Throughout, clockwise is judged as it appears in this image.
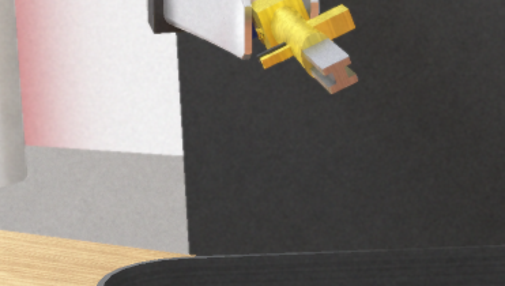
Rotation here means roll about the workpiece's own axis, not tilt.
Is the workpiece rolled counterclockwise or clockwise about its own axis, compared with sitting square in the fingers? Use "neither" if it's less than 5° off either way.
counterclockwise

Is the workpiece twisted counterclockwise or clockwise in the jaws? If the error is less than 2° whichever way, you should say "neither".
counterclockwise
